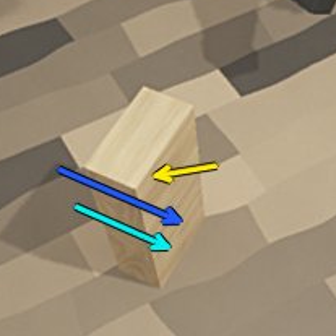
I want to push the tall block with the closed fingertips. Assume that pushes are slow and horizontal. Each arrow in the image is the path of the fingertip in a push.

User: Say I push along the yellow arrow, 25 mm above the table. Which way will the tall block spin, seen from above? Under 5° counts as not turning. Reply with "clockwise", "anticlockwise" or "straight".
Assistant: anticlockwise

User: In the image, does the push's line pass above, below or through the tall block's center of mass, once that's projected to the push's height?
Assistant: Above it

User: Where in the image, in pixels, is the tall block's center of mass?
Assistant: [153, 196]

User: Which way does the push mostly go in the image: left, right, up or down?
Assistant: left

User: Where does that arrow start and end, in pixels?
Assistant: From [215, 165] to [156, 175]
